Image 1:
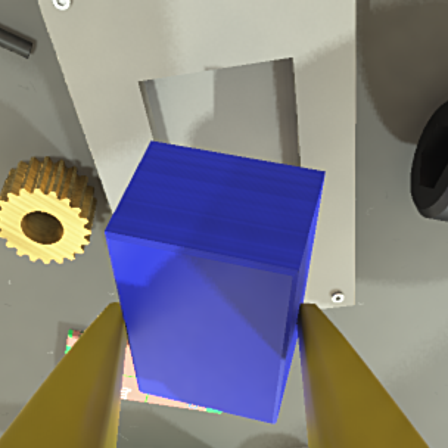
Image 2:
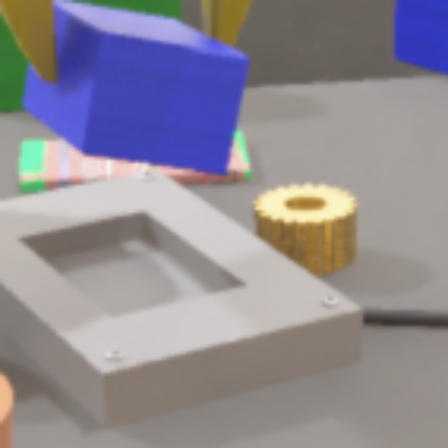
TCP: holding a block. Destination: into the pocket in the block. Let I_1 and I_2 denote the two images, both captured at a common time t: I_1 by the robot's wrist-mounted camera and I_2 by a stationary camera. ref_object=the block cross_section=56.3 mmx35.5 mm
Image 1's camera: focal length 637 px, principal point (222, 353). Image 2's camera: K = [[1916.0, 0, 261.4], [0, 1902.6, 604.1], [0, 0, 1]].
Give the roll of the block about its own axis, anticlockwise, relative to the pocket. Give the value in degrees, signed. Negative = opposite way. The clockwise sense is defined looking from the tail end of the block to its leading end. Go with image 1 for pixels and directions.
-9.7
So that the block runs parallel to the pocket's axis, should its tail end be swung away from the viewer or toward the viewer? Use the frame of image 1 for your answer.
toward
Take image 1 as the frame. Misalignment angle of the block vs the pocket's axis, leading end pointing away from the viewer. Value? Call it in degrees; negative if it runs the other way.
-5.9
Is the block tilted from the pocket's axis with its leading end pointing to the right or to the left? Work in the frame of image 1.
right
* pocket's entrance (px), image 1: (232, 174)
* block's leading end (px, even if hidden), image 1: (235, 251)
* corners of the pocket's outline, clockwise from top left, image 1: (137, 81), (293, 57), (306, 248), (185, 263)
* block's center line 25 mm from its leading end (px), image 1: (205, 335)
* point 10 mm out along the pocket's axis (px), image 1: (232, 197)
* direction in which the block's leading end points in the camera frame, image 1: [0.26, -0.80, 0.54]
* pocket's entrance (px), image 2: (129, 261)
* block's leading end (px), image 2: (121, 141)
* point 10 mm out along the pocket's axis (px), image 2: (126, 223)
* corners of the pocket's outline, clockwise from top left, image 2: (16, 238), (144, 210), (247, 285), (111, 317)
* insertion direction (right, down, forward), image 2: [0.02, 0.84, 0.55]
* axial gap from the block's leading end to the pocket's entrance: 31.1 mm
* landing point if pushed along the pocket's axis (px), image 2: (128, 261)
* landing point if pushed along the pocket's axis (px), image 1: (232, 173)
